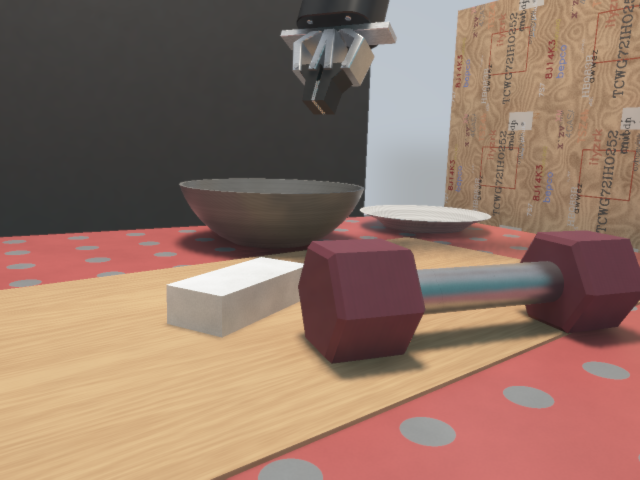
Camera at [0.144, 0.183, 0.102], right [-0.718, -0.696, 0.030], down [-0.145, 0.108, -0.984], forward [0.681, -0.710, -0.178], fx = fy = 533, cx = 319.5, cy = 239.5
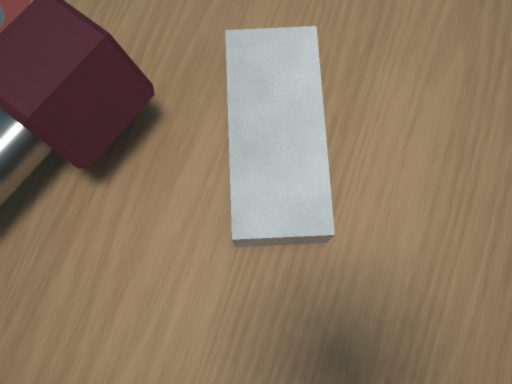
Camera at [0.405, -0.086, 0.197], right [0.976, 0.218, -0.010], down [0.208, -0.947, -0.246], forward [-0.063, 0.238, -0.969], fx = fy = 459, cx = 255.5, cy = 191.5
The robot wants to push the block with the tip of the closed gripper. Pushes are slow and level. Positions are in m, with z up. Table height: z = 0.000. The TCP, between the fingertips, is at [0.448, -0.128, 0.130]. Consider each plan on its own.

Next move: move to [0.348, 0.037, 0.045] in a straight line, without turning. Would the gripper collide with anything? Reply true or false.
false

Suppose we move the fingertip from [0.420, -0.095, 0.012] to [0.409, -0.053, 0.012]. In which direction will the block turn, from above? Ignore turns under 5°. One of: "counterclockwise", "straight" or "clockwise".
straight

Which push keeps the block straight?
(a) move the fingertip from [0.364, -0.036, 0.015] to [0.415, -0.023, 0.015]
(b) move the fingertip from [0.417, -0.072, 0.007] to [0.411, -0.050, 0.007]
(b)

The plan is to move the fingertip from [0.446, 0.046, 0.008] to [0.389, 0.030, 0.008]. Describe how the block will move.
It slides, and turns counterclockwise by about 30° (seen from above).

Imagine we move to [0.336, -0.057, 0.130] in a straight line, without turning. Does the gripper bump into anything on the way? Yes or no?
No

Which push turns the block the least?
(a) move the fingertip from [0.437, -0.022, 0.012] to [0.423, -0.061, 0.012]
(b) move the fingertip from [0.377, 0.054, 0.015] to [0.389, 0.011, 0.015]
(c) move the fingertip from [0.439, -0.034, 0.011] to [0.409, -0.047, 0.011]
(b)
